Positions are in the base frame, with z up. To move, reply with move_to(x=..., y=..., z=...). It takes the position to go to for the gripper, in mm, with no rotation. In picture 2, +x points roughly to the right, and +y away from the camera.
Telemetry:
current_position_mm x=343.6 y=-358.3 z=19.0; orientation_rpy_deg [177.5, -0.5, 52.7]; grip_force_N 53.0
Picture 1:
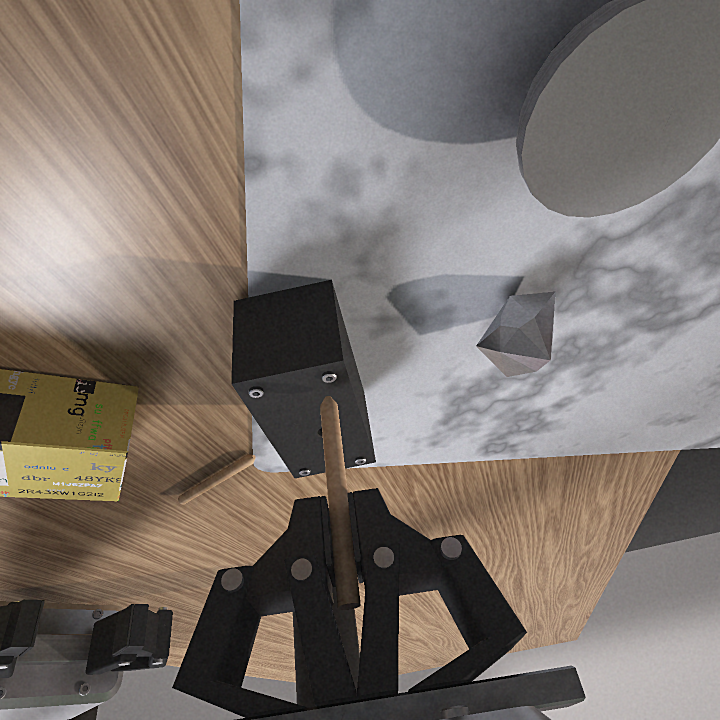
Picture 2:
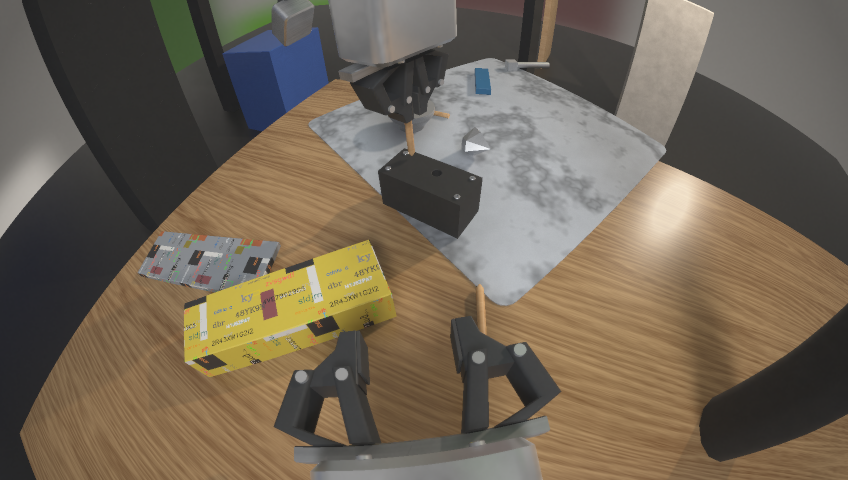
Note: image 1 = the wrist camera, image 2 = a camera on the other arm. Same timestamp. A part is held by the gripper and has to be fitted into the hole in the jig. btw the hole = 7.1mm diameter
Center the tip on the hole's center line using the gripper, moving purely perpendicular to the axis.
move_to(x=362.6, y=-375.5, z=19.0)

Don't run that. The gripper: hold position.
move_to(x=343.6, y=-358.3, z=19.0)
